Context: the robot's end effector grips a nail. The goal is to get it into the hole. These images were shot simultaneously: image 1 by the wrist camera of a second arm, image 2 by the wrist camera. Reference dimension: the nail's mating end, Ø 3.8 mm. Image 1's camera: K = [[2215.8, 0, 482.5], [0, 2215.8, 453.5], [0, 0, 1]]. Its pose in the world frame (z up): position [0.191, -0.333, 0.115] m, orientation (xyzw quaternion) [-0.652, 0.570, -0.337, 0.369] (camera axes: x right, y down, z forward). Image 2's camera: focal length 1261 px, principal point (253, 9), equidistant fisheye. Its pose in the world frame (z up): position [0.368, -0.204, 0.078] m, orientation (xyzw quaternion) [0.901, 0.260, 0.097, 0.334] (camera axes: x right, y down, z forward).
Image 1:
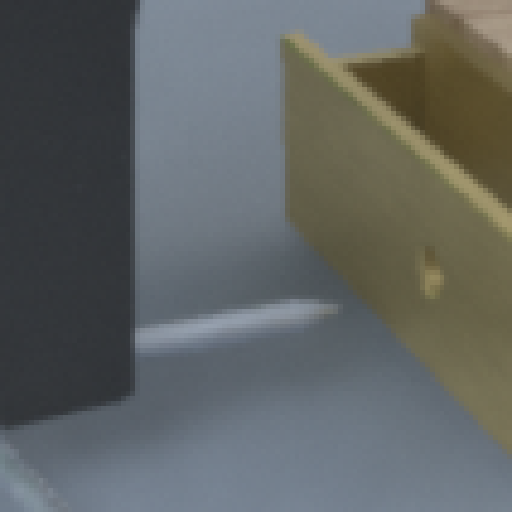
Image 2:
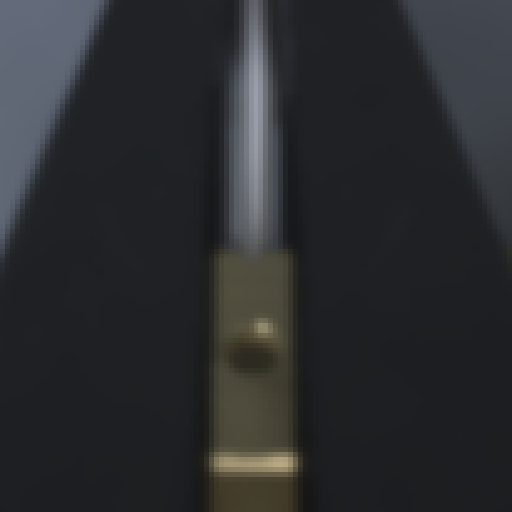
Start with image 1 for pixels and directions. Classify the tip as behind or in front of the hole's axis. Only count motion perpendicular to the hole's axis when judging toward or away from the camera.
Behind
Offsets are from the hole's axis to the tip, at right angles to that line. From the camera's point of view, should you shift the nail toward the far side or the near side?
The near side
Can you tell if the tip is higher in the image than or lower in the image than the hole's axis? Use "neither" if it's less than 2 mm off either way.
Lower
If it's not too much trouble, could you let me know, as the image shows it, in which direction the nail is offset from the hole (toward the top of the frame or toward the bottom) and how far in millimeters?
Toward the bottom of the frame, 2.4 mm
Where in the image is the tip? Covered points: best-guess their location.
(341, 307)
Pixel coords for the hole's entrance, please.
(429, 270)
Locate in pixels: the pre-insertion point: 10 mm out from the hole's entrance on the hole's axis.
(351, 285)
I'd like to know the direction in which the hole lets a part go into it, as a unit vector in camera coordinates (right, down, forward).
[0.90, -0.20, 0.38]
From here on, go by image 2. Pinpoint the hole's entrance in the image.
(254, 348)
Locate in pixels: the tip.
(253, 265)
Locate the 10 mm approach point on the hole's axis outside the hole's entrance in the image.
(254, 293)
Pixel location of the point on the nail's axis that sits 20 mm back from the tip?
(253, 129)
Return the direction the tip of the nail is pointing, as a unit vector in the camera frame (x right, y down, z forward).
[0.00, 0.76, 0.65]
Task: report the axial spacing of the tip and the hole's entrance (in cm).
1.13 cm
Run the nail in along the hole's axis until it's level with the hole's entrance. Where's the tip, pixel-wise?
(253, 328)
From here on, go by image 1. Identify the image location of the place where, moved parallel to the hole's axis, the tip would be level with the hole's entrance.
(429, 291)
